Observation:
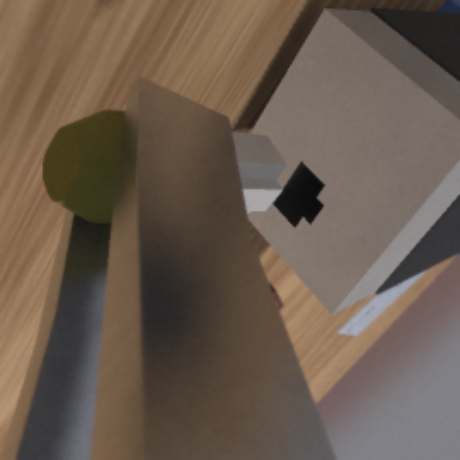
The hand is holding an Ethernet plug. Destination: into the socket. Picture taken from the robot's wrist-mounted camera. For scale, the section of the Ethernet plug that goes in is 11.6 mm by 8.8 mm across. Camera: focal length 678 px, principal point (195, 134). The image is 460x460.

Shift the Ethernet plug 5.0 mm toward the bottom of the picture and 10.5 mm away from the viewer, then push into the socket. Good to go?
Not yet. Tilt the Ethernet plug's tail end 11 degrees toward the bottom of the picture and 3 degrees toward the viewer, pivoting on its tip. Turn it 4 degrees anticlockwise, as seen from its tail end. Then make that move, and guide it straight in.
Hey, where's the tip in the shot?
(258, 175)
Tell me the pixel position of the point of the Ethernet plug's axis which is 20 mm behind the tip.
(161, 169)
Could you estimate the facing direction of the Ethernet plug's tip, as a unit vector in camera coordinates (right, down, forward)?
[0.77, 0.08, 0.64]
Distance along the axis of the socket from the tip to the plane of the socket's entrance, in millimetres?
22.3 mm
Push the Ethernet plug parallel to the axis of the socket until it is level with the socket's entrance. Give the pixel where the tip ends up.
(335, 158)
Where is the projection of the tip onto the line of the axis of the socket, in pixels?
(221, 215)
